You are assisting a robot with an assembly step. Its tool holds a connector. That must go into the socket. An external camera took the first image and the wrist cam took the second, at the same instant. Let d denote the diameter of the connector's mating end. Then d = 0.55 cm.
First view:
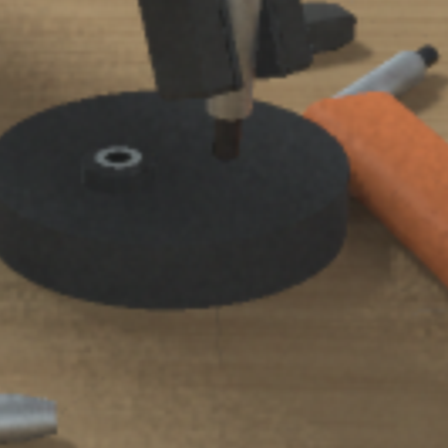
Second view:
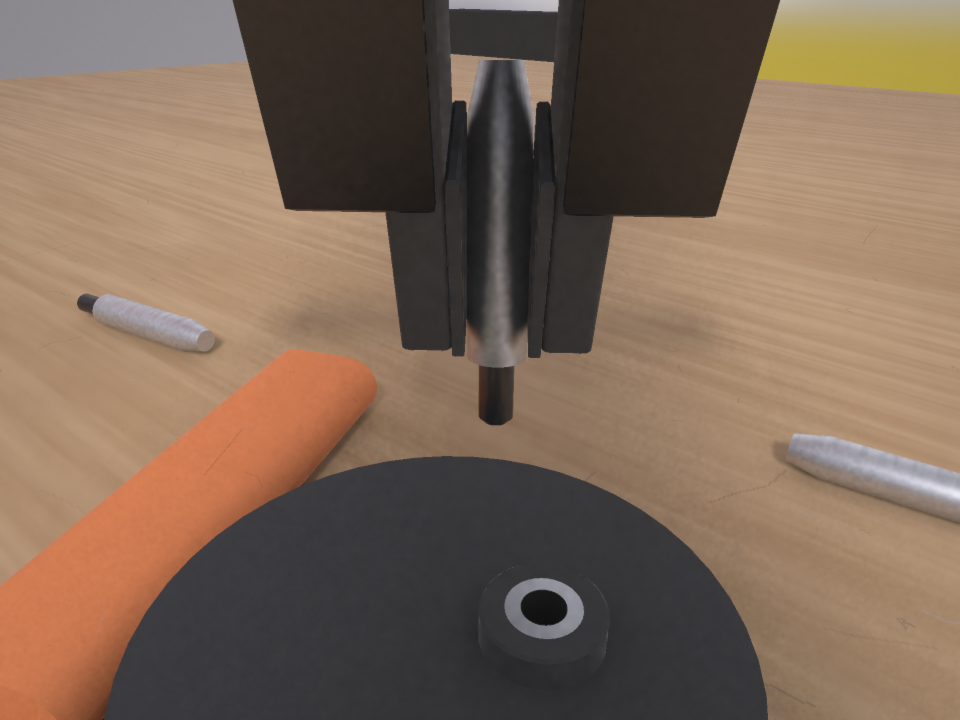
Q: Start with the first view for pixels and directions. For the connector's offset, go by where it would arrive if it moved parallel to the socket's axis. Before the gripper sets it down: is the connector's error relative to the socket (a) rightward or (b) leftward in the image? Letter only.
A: a

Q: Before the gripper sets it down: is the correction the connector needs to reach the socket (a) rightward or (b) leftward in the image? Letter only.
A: b

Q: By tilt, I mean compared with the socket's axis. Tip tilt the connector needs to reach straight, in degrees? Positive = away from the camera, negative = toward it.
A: -4°

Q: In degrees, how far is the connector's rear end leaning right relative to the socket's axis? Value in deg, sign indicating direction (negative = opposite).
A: 3

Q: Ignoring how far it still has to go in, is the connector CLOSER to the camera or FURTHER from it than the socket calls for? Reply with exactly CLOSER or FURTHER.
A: CLOSER

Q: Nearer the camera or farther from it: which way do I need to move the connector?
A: Farther from it.

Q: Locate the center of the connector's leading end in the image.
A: (225, 156)

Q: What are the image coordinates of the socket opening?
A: (118, 157)

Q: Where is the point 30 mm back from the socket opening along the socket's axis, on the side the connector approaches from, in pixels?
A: (117, 28)

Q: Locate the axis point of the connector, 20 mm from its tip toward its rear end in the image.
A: (232, 69)

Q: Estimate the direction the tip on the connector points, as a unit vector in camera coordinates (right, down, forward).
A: [-0.02, 0.87, 0.50]

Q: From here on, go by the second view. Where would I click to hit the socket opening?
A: (544, 607)

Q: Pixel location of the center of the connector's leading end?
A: (495, 420)

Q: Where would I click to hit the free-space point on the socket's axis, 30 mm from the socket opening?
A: (557, 406)

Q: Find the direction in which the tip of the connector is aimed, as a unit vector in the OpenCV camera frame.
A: [-0.01, 0.93, 0.38]

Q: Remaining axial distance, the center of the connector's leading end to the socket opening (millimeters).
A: 9.6 mm

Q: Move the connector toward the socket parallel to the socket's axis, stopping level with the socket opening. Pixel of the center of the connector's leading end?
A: (494, 469)

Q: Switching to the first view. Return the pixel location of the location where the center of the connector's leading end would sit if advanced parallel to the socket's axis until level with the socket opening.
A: (224, 198)

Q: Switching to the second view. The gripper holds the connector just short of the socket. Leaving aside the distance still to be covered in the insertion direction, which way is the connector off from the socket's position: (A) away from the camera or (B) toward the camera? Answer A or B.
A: A
